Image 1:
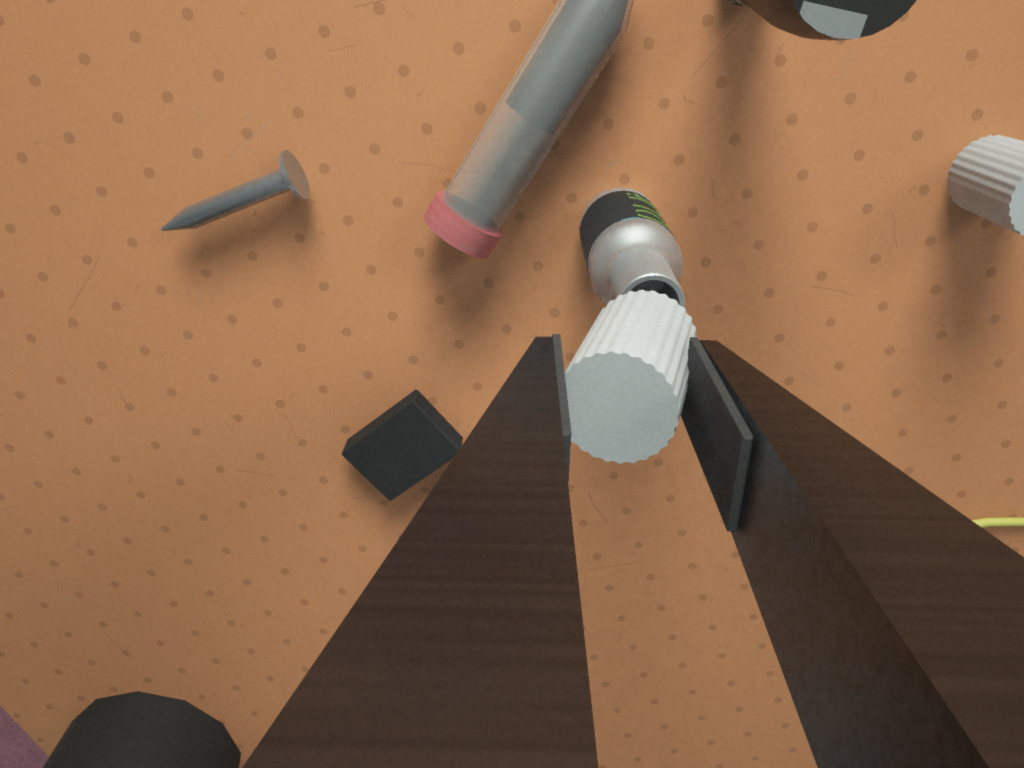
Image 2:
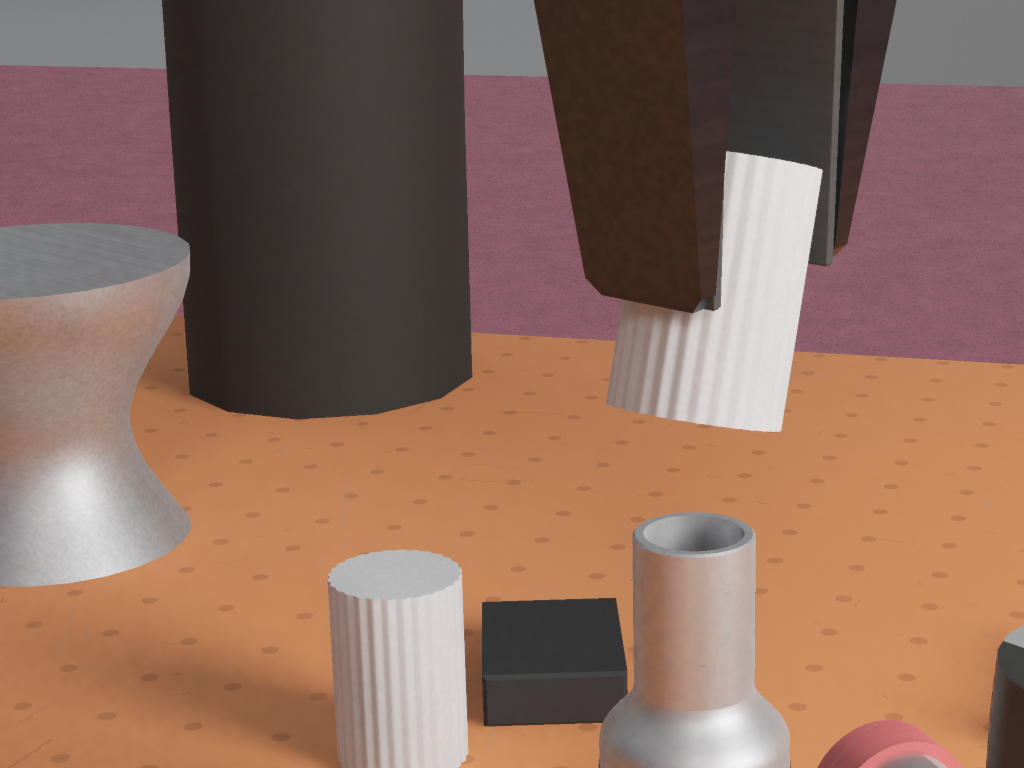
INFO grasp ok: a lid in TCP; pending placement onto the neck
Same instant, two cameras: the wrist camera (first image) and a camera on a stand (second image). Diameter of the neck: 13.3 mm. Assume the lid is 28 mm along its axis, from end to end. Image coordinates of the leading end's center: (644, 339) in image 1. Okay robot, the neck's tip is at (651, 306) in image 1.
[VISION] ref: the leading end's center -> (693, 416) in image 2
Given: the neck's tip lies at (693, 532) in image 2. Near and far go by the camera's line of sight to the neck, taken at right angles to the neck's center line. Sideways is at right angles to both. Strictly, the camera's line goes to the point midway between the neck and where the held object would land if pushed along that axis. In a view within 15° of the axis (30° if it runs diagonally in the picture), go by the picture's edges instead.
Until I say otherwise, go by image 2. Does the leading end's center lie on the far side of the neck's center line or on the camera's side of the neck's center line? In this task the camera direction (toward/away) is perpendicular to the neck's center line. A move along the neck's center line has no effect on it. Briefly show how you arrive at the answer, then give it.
Image 2: leading end at (693, 416), neck at (693, 532)
Image 1: leading end at (644, 339), neck at (651, 306)
Let g be the gap along the axis, d the offset away from image 2's camera, and s the offset to the right in image 2
s ≈ 0.0 mm
In image 2 it looks 12.5 mm out along the axis: 0.93 g + 0.36 d = 12.5
In image 1 it looks -3.5 mm across the axis (right is positive): -0.99 d - 0.13 s = -3.5
Solving: g = 12.1 mm, d = 3.5 mm
Final answer: Far side
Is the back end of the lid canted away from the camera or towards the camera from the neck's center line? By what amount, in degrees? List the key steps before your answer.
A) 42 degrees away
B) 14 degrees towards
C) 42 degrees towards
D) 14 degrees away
If it were straight, the lid would be seen about 72° from end-on
It's seen about 86° from end-on
Its back end leans 86 - 72 = 14° away from the camera, so its leading end points towards the camera
Final answer: D
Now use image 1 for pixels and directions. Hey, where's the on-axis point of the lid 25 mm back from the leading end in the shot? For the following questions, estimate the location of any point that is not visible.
(619, 399)
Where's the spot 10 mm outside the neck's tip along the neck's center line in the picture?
(659, 325)
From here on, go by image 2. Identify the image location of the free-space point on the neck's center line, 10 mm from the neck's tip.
(693, 445)
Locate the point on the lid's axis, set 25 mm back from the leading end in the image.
(729, 187)
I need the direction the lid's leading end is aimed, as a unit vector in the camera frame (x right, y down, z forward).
[-0.15, 0.99, 0.07]
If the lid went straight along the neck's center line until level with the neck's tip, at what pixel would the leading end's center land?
(693, 521)
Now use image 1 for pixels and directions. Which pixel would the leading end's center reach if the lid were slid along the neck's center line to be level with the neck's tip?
(635, 315)
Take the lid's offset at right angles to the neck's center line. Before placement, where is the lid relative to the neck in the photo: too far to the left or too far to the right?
It's too far to the left.
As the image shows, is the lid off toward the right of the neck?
No
